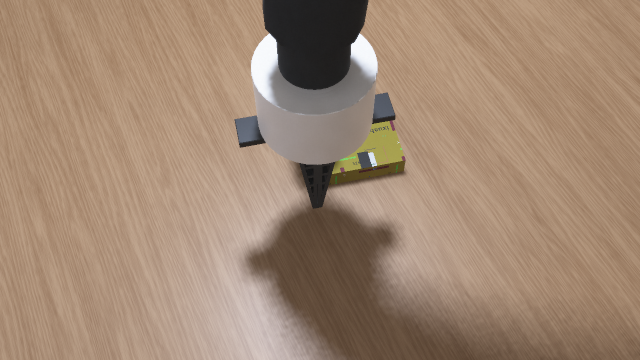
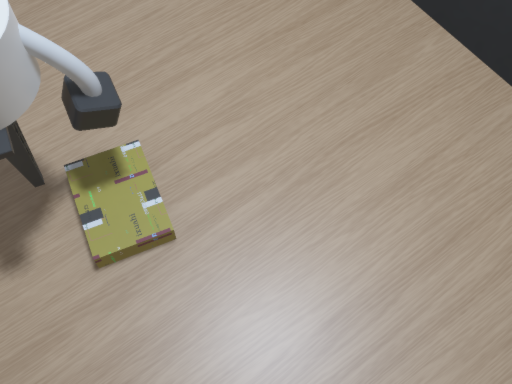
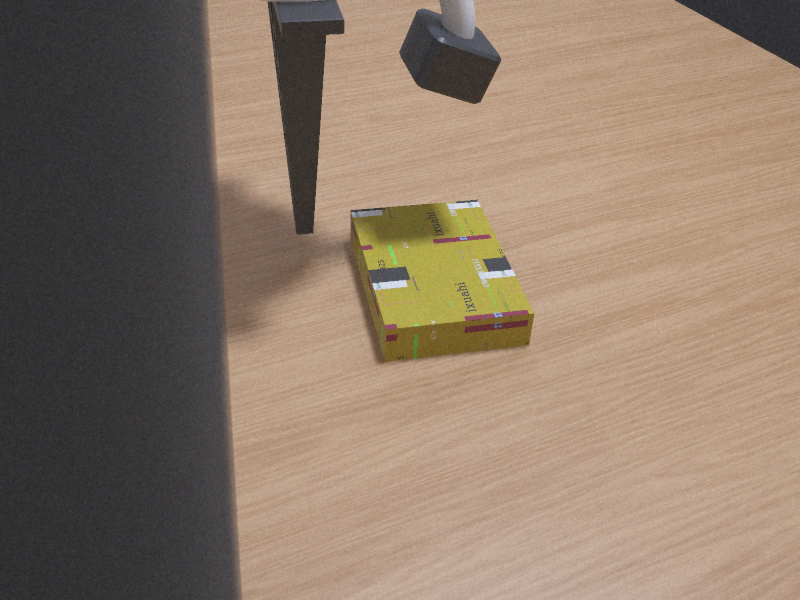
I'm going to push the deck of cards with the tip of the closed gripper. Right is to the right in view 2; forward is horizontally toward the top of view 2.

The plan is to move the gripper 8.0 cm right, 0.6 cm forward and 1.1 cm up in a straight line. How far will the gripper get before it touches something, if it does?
About 2.2 cm
